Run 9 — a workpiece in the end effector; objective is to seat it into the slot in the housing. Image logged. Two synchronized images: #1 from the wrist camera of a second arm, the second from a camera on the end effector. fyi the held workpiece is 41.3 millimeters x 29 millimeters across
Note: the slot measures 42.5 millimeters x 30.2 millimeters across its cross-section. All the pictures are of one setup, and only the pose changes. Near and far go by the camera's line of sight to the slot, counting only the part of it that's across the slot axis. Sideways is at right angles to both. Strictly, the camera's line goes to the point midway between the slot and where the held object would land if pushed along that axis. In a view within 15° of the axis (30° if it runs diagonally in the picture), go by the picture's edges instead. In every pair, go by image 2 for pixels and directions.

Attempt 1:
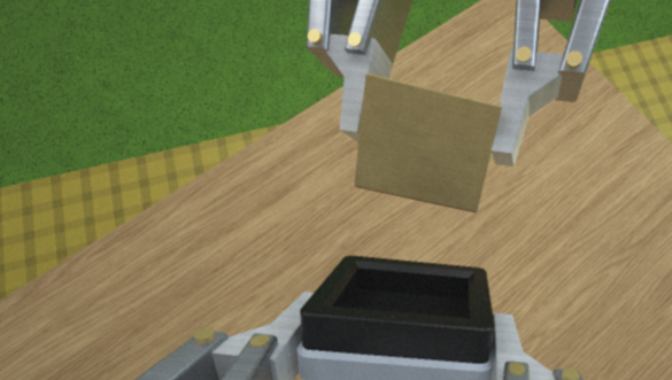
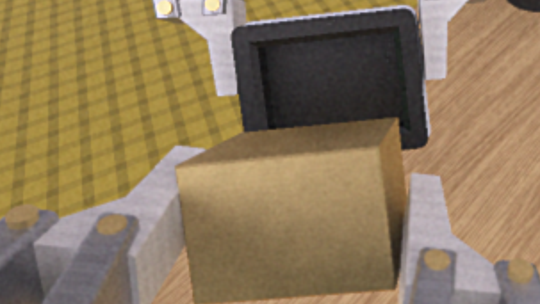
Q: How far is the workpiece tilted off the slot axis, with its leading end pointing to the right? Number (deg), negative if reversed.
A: 6
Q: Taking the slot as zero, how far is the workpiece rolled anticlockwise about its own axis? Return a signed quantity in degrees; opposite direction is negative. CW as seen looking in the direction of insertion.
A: 0

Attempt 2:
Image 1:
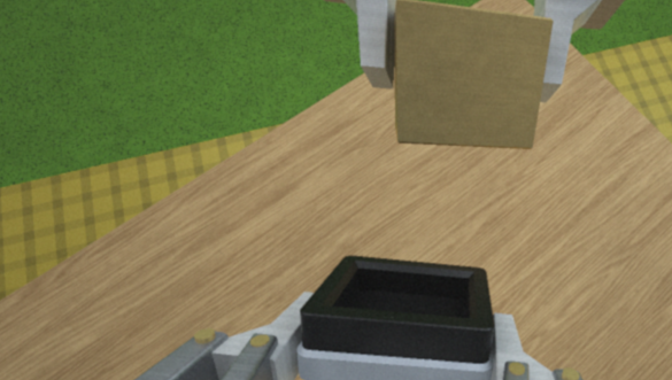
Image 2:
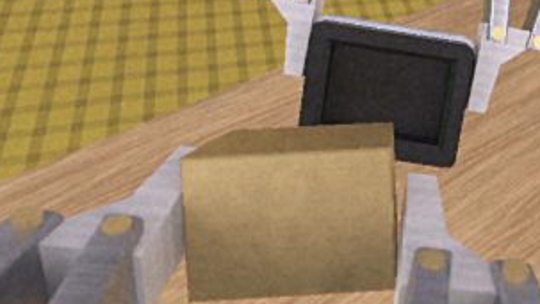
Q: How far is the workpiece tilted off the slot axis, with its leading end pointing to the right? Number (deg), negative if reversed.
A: -2
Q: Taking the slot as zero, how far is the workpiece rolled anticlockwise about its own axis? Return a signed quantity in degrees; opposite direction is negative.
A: 12

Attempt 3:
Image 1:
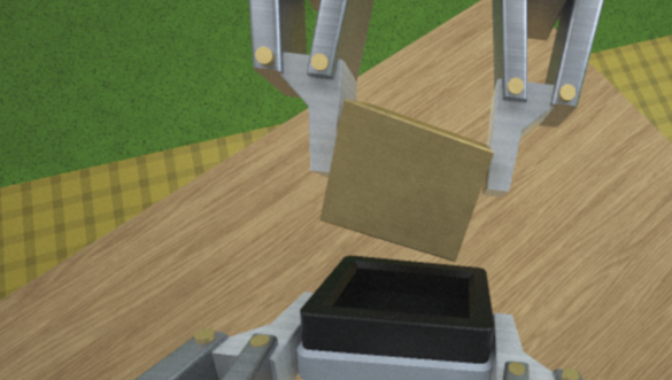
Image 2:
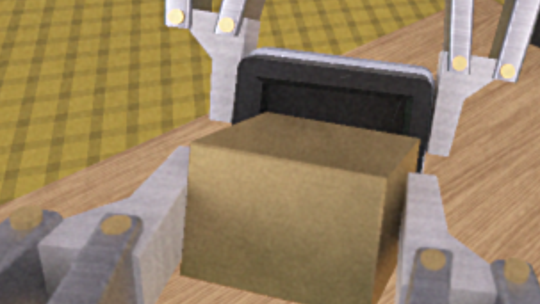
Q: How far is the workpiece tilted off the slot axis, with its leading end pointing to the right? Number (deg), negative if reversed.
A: 12
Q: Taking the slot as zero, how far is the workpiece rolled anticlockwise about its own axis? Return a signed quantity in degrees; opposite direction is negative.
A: 0

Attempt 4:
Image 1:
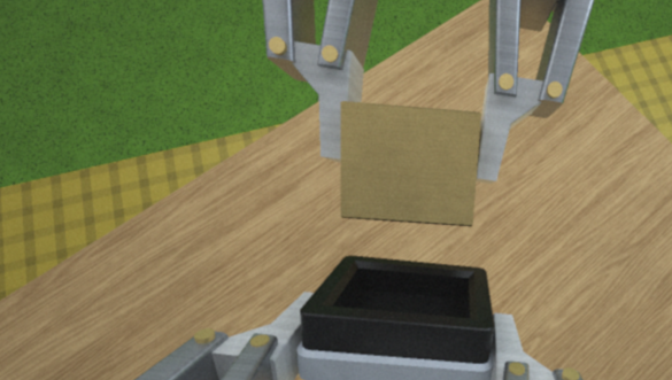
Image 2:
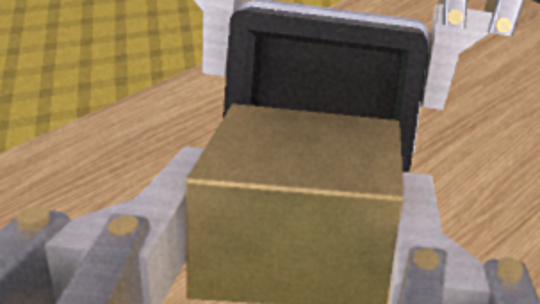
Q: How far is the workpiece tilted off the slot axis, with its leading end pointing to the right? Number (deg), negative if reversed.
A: -4
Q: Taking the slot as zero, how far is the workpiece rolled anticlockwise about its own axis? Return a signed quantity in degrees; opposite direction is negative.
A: 0
